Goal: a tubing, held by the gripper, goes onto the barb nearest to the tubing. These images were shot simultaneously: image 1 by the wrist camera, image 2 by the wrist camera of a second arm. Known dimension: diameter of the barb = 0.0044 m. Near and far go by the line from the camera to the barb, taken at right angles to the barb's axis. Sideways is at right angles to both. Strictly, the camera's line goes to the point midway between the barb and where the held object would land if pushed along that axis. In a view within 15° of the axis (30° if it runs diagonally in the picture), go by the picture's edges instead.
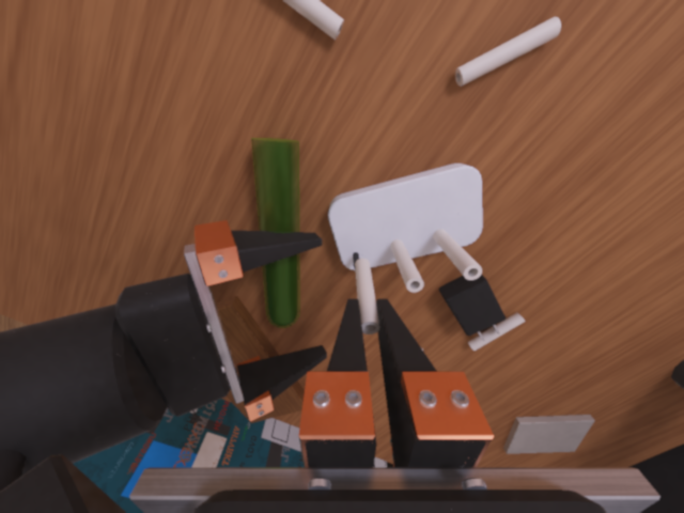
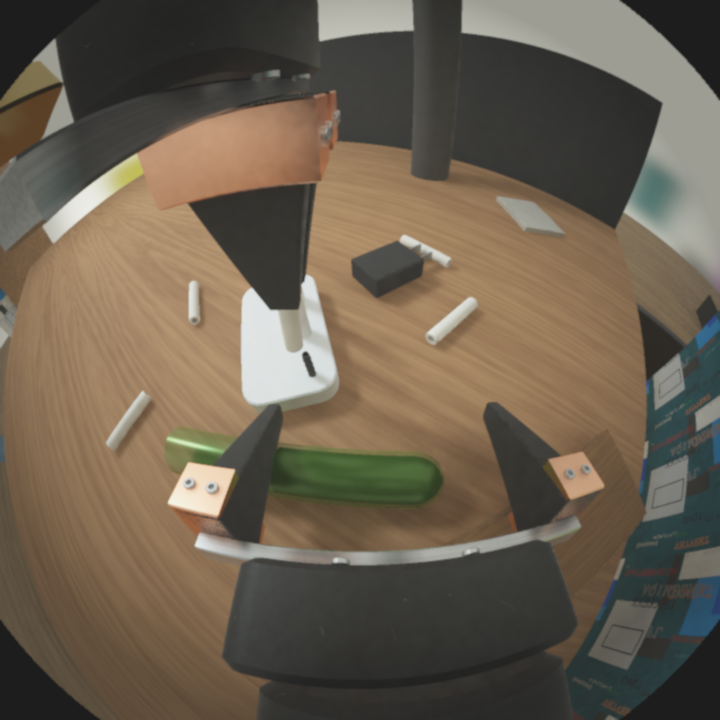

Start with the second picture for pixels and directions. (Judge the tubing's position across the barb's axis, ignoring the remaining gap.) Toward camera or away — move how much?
4.4 mm toward the camera.
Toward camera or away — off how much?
4.4 mm away from the camera.
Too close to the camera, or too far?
Too far.
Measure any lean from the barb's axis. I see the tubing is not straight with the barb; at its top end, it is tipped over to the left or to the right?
It is tipped to the right.
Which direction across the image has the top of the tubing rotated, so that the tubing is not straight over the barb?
Right
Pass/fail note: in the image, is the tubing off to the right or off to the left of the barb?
Off to the left
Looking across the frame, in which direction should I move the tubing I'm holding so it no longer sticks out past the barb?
To the right.
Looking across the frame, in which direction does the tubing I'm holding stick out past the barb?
To the left.
